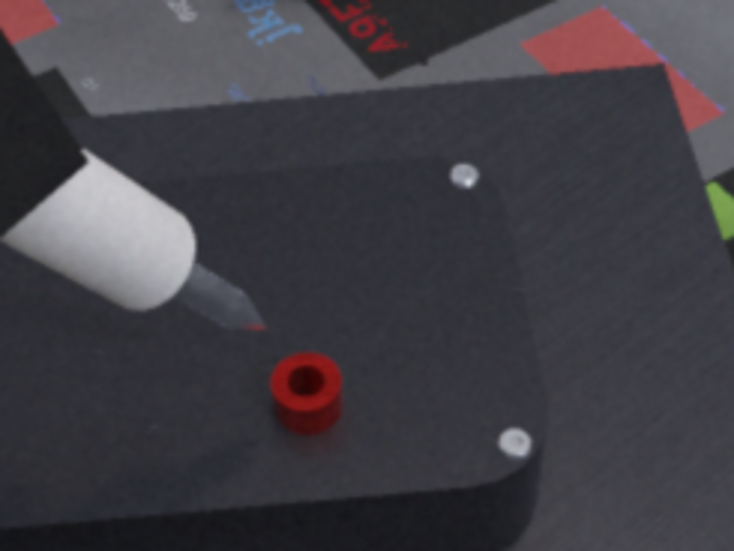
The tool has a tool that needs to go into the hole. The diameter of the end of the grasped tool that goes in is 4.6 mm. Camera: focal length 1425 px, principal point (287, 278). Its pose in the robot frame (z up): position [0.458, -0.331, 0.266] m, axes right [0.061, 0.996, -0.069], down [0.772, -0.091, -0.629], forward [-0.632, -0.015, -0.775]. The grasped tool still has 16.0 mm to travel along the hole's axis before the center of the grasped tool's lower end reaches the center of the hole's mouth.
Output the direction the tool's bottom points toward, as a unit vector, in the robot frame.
[-0.24, 0.43, -0.87]
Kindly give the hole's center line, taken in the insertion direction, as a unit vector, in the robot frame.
[0.00, 0.00, -1.00]
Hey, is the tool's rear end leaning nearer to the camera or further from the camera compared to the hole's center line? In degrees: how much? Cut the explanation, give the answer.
14° nearer
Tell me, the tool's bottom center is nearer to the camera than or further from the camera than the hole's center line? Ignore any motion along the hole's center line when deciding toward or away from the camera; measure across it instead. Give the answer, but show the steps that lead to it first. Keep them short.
Bottom at (262, 327), hole at (306, 381)
Gap along the axis ≈ 16.0 mm
Pushed straight in, it lands at (272, 400)
Its miss has a component of 15.5 px nearer to the camera
Scale that way ≈ 6.23 px/mm
Offset = 15.5 / 6.23 = 2.5 mm
Answer: nearer
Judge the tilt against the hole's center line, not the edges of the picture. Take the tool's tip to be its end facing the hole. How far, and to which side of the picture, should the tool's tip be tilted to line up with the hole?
26° to the left
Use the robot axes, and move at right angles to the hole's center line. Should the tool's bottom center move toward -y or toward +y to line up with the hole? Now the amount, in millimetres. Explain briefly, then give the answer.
Move to the right ≈ 4.7 mm, along [-0.04, 1.00, 0.00]
Move further from the camera ≈ 2.5 mm, along [-1.00, -0.04, 0.00]
y: 4.7 × 1.0 + 2.5 × -0.04 = 4.6 mm
Answer: 4.6 mm +y
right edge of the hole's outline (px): (325, 378)
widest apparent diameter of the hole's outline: 38 px
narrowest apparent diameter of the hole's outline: 31 px
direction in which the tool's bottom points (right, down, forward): [0.48, 0.32, 0.82]
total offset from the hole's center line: 5.3 mm
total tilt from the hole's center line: 30°
